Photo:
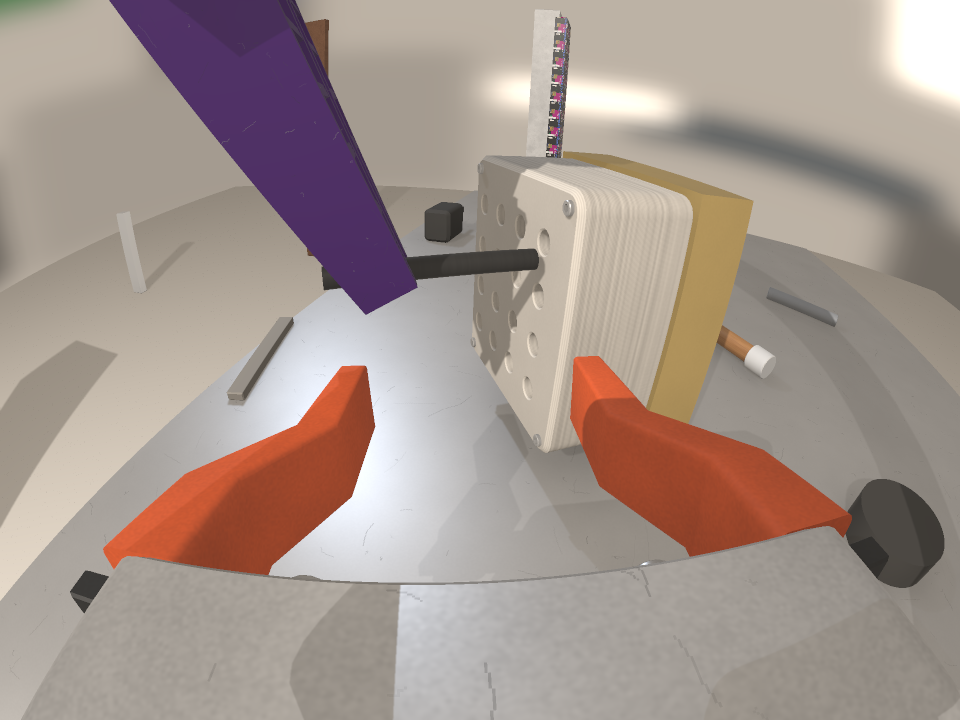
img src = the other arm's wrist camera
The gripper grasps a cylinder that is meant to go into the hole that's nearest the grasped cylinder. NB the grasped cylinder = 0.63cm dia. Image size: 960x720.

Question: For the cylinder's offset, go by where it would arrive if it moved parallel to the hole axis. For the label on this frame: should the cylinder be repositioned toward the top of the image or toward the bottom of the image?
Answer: Top
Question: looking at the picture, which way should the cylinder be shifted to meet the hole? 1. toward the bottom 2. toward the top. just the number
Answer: 2
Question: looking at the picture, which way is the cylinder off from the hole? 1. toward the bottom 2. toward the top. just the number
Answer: 1
